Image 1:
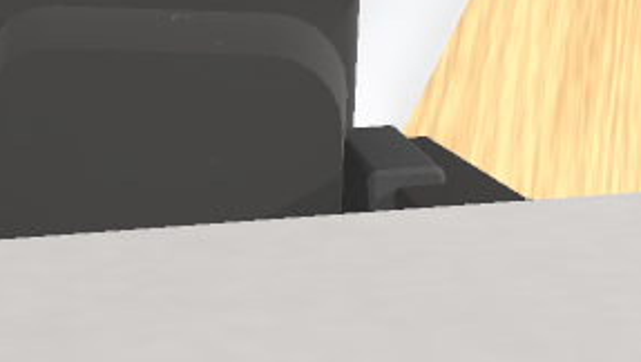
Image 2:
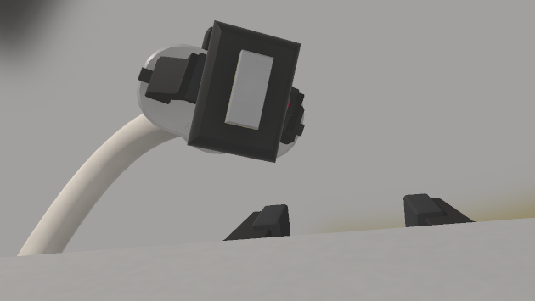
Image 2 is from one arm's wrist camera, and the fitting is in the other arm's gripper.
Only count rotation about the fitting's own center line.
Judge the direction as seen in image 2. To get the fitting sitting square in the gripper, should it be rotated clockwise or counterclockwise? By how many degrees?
clockwise, 6 degrees
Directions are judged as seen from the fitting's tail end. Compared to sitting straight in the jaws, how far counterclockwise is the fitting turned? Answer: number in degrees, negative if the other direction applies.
-6
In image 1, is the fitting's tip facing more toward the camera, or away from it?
away
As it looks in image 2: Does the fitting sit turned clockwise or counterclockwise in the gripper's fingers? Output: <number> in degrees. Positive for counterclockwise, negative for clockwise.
6
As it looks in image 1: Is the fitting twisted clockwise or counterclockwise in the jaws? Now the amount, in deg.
clockwise, 6 degrees
